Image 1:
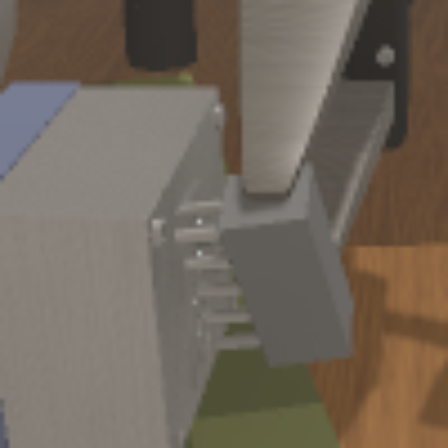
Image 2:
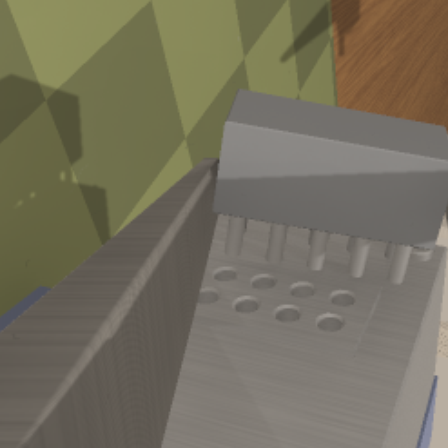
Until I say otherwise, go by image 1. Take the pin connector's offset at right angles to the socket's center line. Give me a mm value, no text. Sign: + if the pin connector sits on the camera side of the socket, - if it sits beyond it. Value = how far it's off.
14
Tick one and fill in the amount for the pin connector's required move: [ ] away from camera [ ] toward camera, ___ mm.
Away from camera, 14 mm
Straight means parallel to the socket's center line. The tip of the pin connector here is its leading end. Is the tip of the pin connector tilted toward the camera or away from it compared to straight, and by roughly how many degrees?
Away from the camera, 4.7°
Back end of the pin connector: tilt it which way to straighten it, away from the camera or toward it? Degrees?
Away from the camera, 4.7°
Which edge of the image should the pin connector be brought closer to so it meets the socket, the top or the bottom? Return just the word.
bottom
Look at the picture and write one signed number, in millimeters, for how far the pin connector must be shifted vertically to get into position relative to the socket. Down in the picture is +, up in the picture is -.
+1 mm
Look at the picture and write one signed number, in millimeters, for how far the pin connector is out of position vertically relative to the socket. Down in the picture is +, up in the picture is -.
-1 mm
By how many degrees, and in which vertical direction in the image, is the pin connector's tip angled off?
8.2° down
